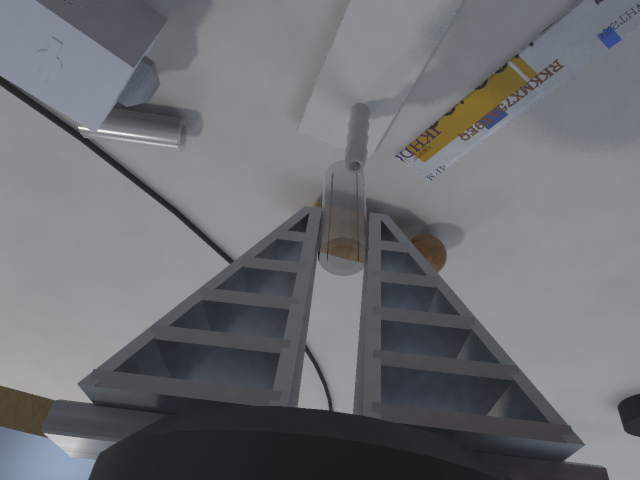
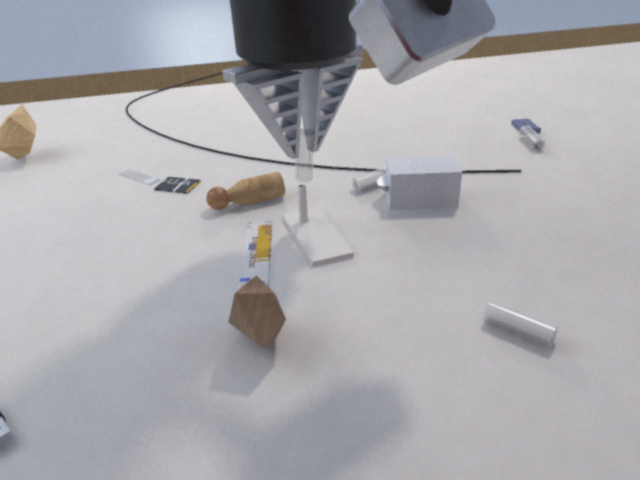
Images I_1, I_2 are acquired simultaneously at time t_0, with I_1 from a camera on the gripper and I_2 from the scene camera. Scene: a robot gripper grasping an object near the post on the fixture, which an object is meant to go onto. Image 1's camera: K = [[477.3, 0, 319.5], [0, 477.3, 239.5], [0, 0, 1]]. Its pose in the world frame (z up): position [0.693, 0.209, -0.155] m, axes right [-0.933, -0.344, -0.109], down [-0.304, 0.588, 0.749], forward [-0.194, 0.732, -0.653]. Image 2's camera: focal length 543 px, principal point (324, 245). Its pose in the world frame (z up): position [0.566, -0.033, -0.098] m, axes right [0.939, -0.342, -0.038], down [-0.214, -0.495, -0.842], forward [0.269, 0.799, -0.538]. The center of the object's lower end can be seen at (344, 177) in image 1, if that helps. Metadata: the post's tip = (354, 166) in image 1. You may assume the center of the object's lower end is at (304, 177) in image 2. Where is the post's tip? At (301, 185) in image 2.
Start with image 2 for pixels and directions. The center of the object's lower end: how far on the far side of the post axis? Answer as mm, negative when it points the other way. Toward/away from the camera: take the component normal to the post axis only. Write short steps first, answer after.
Image 2: leading end at (304, 177), post at (301, 185)
Image 1: leading end at (344, 177), post at (354, 166)
Let g be the gap along the axis, d the offset away from image 2's camera, and s the offset to the right in image 2
s ≈ 2.2 mm
In image 2 it looks 5.5 mm out along the axis: 0.9 g + 0.44 d = 5.5
In image 1 it looks -2.7 mm across the axis (right is positive): -0.58 d - 0.81 s = -2.7
Solving: g = 5.3 mm, d = 1.6 mm
So: 1.6
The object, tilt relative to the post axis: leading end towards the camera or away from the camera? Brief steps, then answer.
If it were straight, the object would be seen about 65° from end-on
It's seen about 55° from end-on
Its back end leans 65 - 55 = 10° towards the camera, so its leading end points away from the camera
So: Away
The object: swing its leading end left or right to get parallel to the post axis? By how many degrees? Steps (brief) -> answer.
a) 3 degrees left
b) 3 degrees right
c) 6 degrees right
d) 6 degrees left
Leading end at (304, 177)
30 mm back along its center line: (304, 140)
If it were straight, that would be at (301, 137)
The difference has a component of 2.7 px right
At about 1.5 px/mm, that's 2.7 / 1.5 = 1.8 mm
Its back end leans asin(1.8 / 30) = 3° that way, so its leading end points left
So: b
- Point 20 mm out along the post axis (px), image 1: (350, 213)
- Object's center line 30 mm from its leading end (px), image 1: (343, 241)
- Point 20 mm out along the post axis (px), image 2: (299, 159)
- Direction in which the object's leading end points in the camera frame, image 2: [-0.03, 0.74, 0.68]
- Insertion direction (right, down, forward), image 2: [0.04, 0.84, 0.54]
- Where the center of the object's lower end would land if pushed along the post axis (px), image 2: (304, 184)
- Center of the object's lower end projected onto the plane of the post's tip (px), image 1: (345, 165)
